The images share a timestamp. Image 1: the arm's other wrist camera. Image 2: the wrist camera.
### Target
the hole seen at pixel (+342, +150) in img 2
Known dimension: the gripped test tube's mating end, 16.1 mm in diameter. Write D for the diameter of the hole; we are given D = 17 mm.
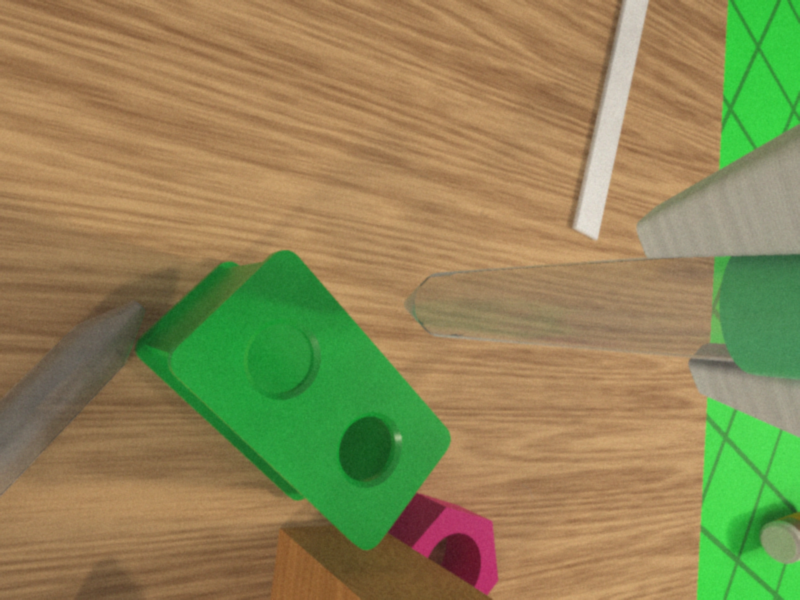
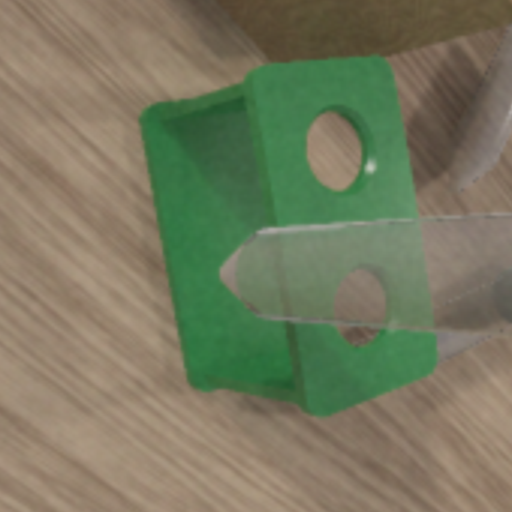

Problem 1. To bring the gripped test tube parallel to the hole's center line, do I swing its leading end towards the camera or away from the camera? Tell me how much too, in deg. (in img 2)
0°

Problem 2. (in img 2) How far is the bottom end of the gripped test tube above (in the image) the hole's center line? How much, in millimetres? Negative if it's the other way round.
-22.2

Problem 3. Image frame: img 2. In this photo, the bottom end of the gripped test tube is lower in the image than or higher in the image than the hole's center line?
lower

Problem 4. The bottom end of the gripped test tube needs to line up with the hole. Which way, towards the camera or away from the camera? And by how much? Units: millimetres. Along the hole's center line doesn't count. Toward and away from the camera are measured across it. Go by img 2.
away, 32.7 mm

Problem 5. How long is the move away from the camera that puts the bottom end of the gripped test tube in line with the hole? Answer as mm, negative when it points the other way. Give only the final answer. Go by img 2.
32.7
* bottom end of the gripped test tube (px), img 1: [410, 304]
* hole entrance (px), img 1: [370, 449]
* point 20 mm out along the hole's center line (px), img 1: [413, 467]
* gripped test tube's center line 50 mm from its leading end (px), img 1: [548, 305]
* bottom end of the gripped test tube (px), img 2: [228, 273]
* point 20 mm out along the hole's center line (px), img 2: [408, 138]
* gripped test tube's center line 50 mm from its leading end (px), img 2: [422, 274]
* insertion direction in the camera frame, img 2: [-0.51, 0.00, 0.86]
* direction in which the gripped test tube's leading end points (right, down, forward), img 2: [-0.51, 0.00, 0.86]
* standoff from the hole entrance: 1.7 mm
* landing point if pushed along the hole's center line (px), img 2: [223, 273]
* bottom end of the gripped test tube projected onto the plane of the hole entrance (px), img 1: [406, 304]

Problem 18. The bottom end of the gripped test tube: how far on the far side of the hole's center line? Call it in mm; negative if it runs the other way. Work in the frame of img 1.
2.6
